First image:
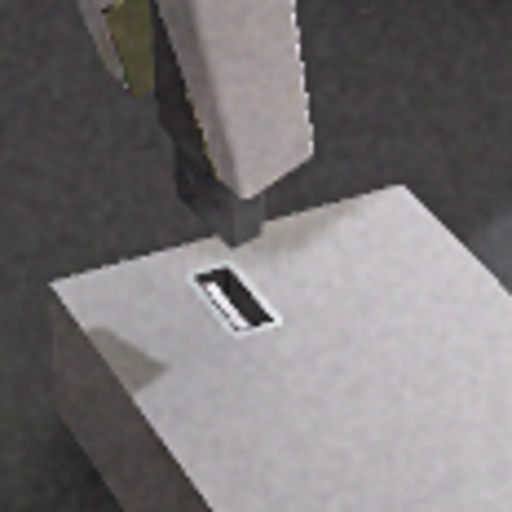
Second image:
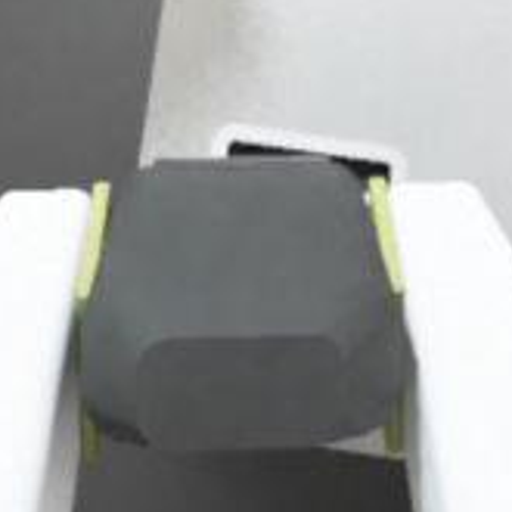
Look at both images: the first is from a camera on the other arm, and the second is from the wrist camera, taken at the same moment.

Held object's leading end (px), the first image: [218, 215]
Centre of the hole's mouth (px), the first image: [233, 298]
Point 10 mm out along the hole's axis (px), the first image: [233, 230]
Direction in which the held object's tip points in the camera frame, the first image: [0.02, 0.72, 0.69]
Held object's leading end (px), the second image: [240, 188]
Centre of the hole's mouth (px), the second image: [305, 183]
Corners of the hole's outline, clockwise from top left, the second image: [228, 138], [392, 162], [383, 228], [218, 204]
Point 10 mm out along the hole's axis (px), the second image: [294, 196]
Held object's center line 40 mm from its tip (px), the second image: [241, 352]
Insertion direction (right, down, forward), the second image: [0.05, 0.11, 0.99]
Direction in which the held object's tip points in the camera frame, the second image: [-0.06, 0.01, 1.00]
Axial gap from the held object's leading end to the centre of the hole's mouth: 10 mm
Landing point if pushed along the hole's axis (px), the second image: [254, 176]
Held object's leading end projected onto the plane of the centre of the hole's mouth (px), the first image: [218, 281]

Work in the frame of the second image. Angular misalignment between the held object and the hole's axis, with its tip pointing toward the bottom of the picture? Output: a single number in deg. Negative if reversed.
-6

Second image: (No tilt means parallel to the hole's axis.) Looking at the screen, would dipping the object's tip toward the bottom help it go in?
Yes

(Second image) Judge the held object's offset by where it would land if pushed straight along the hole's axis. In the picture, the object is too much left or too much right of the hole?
Too much left

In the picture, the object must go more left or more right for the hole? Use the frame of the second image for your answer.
More right

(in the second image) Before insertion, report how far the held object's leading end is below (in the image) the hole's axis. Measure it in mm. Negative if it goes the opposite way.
-1

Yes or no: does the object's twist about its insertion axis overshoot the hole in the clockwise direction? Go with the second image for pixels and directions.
No

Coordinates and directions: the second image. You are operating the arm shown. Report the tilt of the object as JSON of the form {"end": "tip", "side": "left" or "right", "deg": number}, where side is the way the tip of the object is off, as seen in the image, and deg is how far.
{"end": "tip", "side": "left", "deg": 6}

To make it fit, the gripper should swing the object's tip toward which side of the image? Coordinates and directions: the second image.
Right
